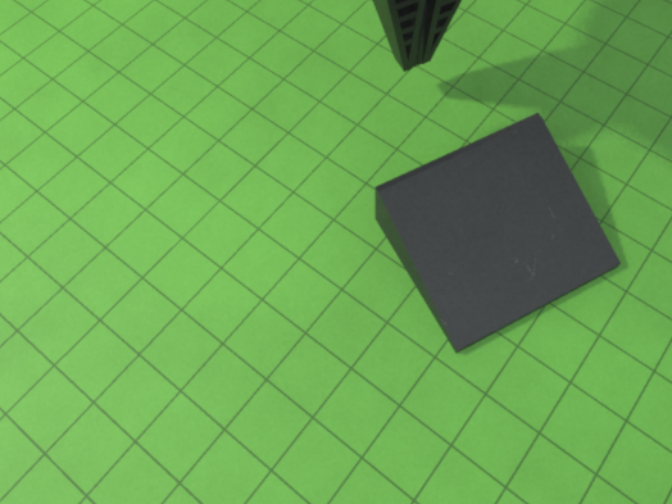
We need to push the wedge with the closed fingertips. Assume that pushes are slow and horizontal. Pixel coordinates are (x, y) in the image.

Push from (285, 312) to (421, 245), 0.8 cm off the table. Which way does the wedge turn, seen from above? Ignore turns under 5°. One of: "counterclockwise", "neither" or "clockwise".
neither
